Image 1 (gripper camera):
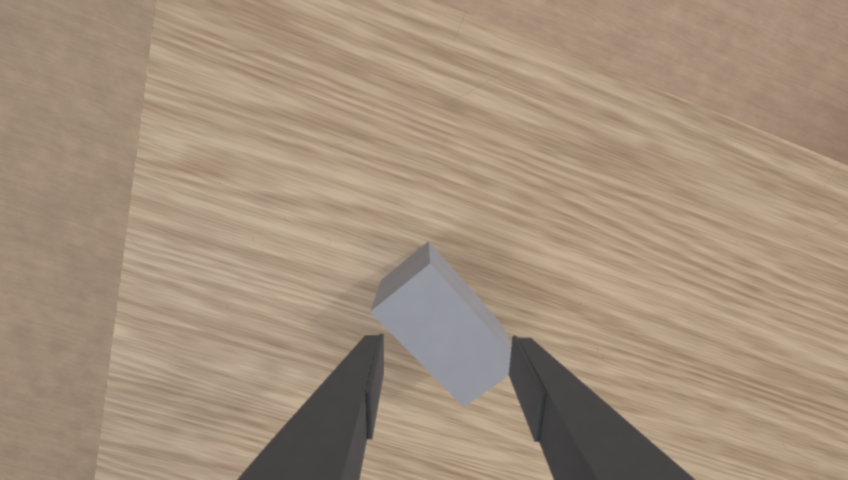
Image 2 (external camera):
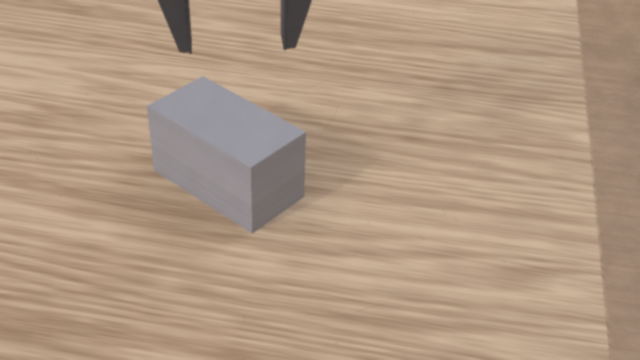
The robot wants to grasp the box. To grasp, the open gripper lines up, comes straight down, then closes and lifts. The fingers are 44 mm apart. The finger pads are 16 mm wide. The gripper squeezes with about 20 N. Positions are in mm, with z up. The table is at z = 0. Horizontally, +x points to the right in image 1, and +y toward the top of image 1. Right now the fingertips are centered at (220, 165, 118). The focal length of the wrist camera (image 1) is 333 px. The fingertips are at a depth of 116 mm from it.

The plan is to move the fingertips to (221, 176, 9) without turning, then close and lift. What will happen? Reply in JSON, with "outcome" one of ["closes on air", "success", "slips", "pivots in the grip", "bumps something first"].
{"outcome": "slips"}

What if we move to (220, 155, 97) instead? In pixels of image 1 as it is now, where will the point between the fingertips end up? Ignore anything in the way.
(443, 346)

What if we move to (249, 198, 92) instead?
(516, 242)

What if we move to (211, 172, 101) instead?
(420, 313)

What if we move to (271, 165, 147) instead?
(647, 417)
